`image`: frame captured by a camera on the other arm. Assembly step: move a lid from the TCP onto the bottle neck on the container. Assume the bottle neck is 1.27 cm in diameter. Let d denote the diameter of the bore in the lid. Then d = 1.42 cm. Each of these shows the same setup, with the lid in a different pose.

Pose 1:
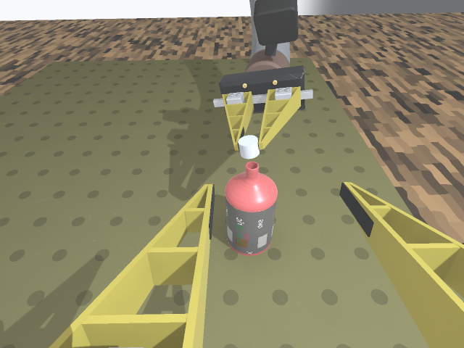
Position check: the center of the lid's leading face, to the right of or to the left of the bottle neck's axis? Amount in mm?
2.2 mm left

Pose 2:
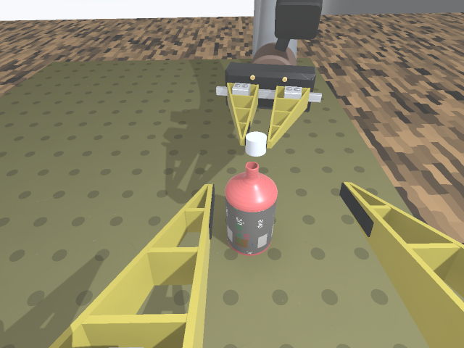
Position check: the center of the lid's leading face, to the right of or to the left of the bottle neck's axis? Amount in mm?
2.6 mm right

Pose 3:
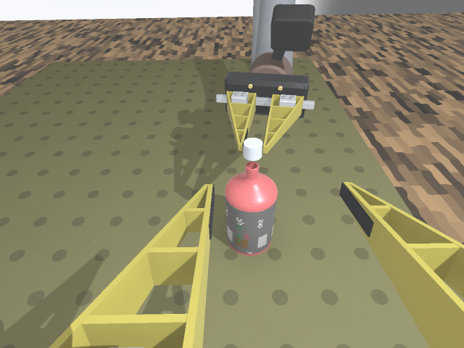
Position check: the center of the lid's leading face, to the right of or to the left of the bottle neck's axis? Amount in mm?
0.0 mm
